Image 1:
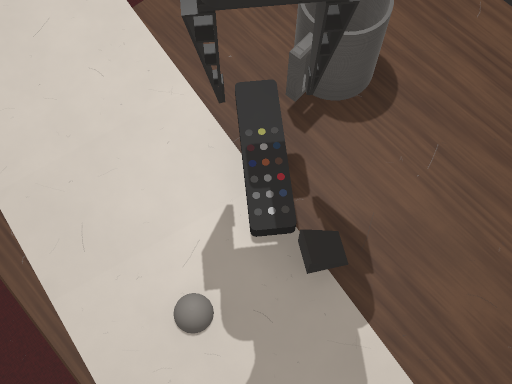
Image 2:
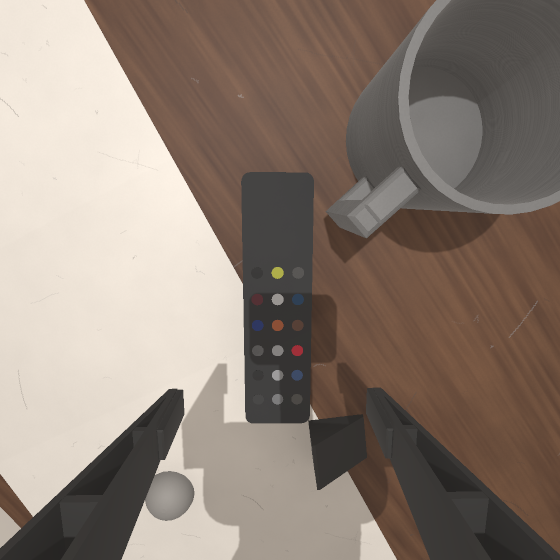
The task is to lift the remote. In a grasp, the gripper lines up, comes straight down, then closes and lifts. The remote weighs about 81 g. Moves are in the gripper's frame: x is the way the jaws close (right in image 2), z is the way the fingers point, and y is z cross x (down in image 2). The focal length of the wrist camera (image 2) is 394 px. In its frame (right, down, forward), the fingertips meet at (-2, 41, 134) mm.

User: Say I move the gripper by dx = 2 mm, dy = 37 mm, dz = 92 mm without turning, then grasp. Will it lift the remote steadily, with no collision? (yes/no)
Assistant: no
